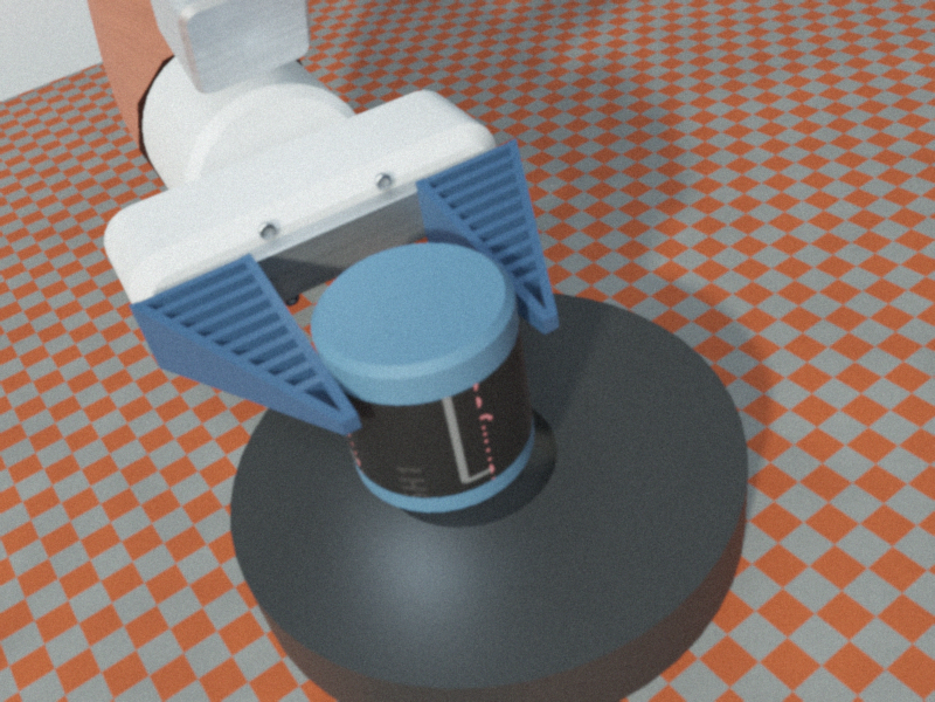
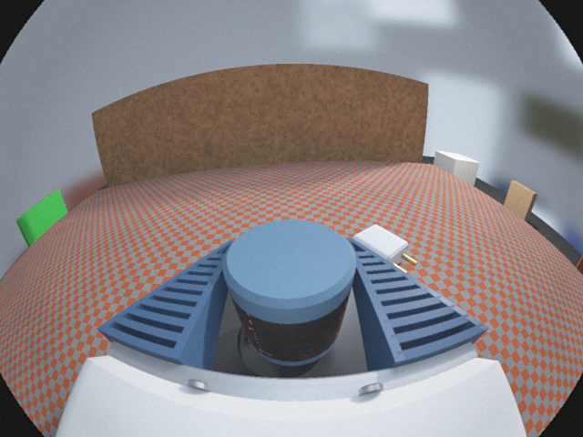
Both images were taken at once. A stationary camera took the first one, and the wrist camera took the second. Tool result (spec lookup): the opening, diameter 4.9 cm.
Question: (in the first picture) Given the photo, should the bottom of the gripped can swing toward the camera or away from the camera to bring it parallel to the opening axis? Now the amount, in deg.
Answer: 1° toward
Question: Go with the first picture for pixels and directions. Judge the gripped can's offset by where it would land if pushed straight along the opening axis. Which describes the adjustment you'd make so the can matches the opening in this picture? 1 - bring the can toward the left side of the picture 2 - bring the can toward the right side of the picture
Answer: 2
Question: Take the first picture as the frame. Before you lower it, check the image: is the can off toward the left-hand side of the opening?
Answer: Yes
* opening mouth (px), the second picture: (280, 338)
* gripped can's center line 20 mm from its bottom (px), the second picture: (291, 302)
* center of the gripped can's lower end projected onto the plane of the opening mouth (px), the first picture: (452, 473)
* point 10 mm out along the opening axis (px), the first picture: (463, 431)
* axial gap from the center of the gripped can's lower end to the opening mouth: 1.16 cm
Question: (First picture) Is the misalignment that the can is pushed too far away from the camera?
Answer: No
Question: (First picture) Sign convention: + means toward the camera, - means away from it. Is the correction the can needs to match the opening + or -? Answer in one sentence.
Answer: The correction is -.
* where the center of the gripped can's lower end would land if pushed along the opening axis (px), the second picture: (293, 334)
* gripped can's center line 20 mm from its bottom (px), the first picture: (432, 391)
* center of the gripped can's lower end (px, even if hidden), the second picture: (292, 325)
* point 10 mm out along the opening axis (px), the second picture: (279, 330)
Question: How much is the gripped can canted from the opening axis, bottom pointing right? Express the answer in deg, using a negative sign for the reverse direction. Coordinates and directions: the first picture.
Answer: 0
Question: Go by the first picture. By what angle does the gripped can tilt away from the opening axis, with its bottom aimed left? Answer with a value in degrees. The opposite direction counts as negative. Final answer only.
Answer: 0
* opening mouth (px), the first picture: (469, 456)
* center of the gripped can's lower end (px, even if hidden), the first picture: (445, 444)
